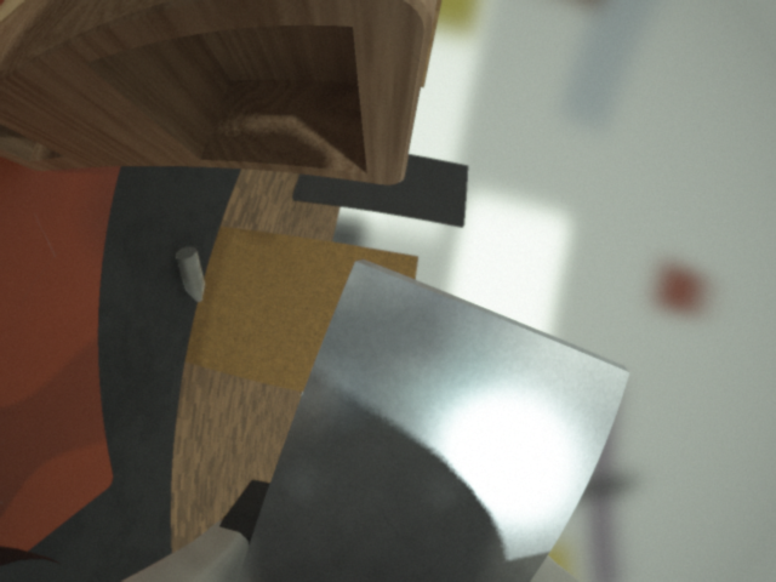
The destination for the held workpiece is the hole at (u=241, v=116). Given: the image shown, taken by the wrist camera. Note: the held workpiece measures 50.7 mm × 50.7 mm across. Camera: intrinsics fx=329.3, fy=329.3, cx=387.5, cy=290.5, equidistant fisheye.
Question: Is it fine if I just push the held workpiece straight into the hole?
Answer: No. Swing the held workpiece's tail end 13° right and 3° away from the camera, pivoting on its tip. Shift the held workpiece 57 mm left and 9 mm toward the camera. Then push it straight in.
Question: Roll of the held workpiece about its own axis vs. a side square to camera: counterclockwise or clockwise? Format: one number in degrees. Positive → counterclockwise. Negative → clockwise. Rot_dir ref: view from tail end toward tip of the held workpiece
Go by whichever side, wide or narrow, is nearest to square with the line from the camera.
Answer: -14
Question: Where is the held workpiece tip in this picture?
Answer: [471, 324]
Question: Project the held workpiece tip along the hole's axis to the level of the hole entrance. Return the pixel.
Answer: [489, 182]
